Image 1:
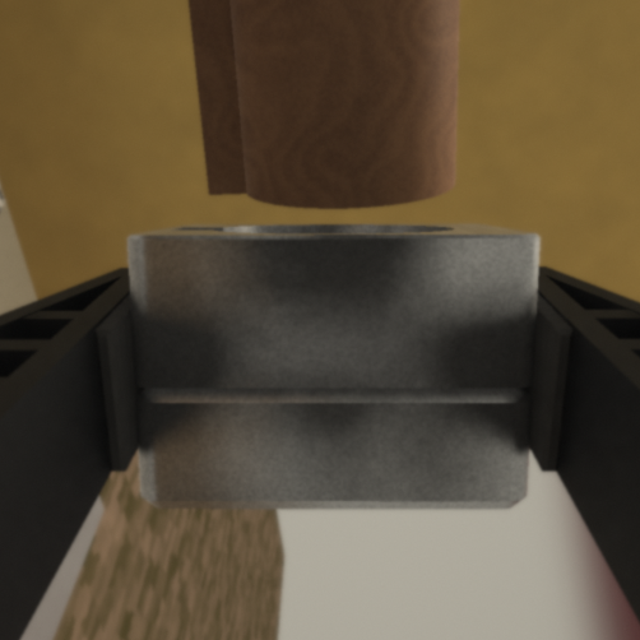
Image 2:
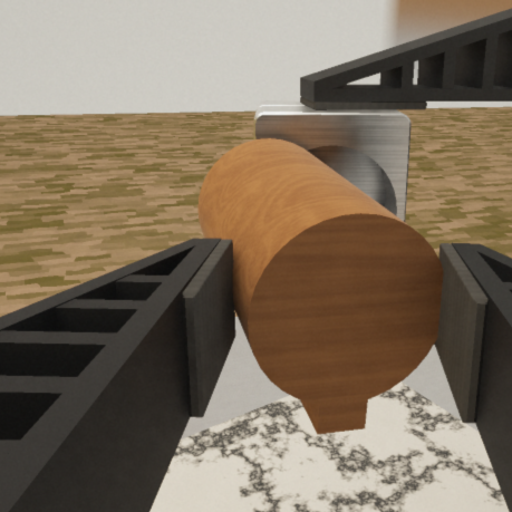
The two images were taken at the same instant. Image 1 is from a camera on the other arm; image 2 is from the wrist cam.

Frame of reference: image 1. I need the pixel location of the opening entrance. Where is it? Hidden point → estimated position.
[333, 228]

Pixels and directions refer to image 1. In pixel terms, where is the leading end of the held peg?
[349, 184]

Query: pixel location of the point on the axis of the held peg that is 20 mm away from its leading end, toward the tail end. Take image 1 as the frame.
[345, 38]

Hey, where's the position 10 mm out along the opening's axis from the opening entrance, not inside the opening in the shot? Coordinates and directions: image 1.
[333, 149]

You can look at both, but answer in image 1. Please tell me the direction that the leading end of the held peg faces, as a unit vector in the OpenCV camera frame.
[0.04, 0.92, 0.39]

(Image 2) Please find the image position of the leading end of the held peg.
[267, 208]

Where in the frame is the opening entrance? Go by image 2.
[331, 212]

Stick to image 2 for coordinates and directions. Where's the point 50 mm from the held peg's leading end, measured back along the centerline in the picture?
[335, 293]

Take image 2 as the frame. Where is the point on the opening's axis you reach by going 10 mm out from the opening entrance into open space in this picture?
[335, 223]

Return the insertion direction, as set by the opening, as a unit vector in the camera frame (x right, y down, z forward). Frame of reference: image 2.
[-0.09, -0.37, 0.93]

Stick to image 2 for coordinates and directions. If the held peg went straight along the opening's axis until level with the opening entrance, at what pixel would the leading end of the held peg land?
[267, 202]

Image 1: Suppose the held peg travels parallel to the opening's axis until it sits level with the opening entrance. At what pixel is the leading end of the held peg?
[349, 224]

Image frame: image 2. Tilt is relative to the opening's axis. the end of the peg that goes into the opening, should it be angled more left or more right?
right

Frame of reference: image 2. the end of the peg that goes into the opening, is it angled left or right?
left

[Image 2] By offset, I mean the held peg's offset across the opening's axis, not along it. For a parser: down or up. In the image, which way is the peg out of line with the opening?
up

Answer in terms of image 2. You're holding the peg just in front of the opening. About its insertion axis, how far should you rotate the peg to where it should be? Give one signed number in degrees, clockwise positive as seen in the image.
-3°

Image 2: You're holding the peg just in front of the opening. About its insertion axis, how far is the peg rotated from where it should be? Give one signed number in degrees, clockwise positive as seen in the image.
+3°

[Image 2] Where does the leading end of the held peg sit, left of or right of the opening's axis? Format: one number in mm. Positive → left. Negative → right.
15

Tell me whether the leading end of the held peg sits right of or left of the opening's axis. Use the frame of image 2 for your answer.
left

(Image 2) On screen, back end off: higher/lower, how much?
Lower, 2°

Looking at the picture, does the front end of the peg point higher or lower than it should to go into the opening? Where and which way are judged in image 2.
higher
